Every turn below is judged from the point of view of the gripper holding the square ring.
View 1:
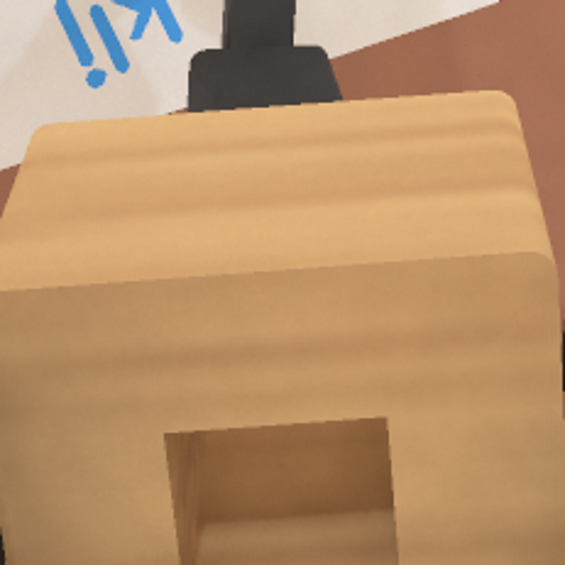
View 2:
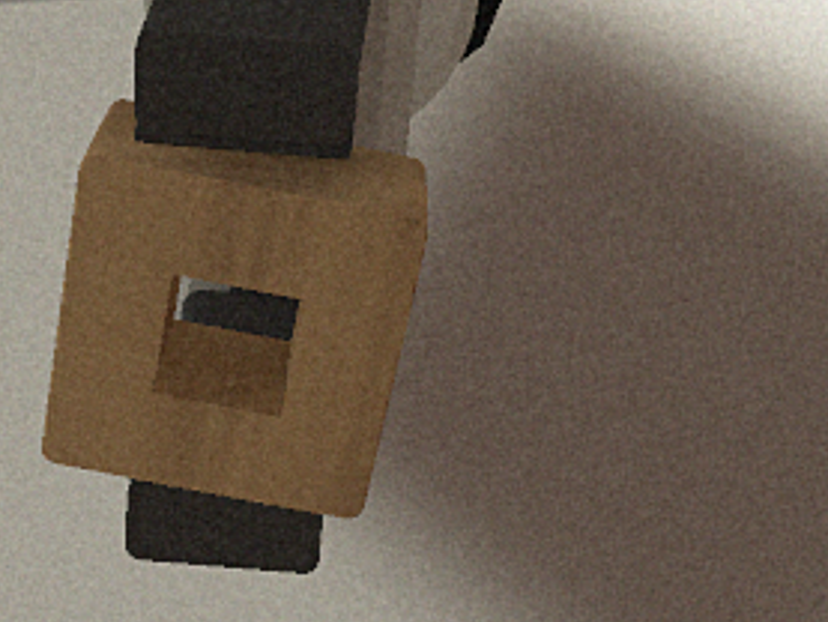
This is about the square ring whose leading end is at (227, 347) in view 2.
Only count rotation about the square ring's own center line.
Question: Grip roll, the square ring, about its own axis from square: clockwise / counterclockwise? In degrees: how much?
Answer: counterclockwise, 7°
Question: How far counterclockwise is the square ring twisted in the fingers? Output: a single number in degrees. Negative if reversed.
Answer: 7
